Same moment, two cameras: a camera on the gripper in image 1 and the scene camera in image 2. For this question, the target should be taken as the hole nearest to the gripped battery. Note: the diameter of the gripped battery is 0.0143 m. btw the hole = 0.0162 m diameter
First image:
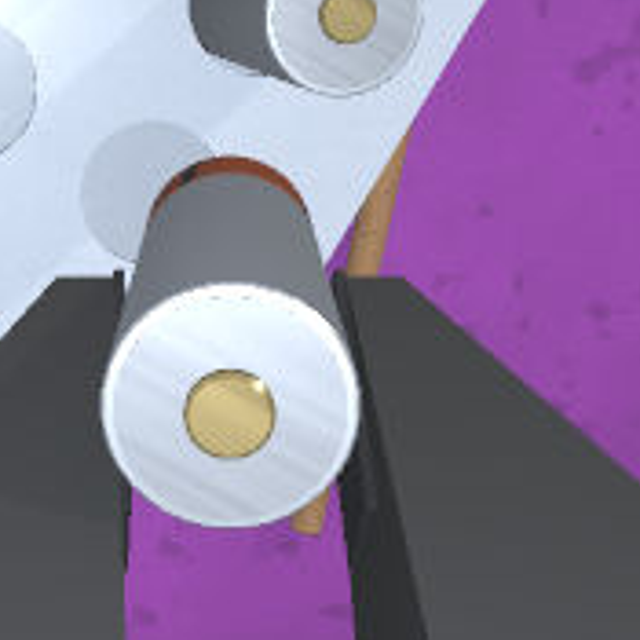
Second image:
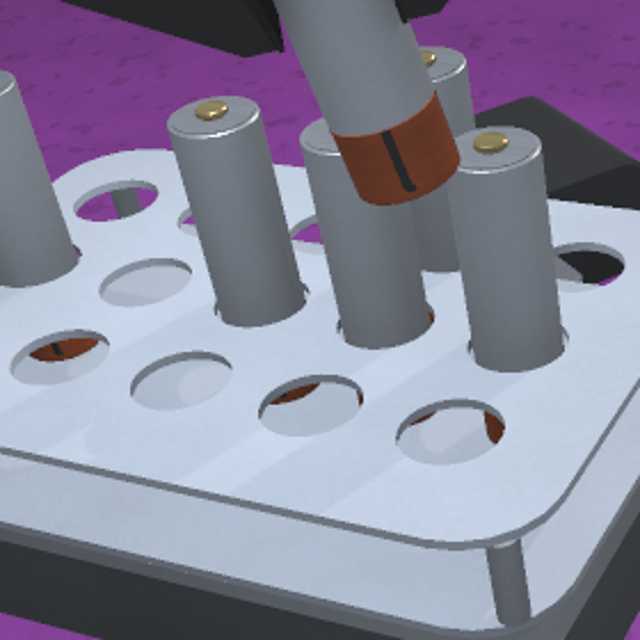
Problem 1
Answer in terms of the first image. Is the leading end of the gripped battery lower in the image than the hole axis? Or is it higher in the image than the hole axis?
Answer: higher

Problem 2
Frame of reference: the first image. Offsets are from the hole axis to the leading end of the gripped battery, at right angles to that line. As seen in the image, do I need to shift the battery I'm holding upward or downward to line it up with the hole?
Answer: downward

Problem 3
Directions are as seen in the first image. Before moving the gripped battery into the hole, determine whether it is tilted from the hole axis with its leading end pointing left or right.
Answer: right

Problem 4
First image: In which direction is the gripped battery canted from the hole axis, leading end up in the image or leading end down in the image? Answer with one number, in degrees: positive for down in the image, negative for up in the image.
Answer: 0
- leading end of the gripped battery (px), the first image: [228, 237]
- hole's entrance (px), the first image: [151, 193]
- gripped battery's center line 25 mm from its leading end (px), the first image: [228, 305]
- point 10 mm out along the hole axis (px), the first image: [166, 208]
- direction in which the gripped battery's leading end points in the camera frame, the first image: [0.09, -0.29, 0.95]
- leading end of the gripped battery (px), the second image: [410, 176]
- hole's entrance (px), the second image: [450, 431]
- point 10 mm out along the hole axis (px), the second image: [440, 374]
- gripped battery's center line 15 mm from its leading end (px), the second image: [367, 72]
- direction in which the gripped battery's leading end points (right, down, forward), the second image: [0.28, 0.71, 0.65]
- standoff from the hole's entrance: 39.7 mm
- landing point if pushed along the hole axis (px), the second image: [453, 421]
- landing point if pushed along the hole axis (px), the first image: [157, 172]

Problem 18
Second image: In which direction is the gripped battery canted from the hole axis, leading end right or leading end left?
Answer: right
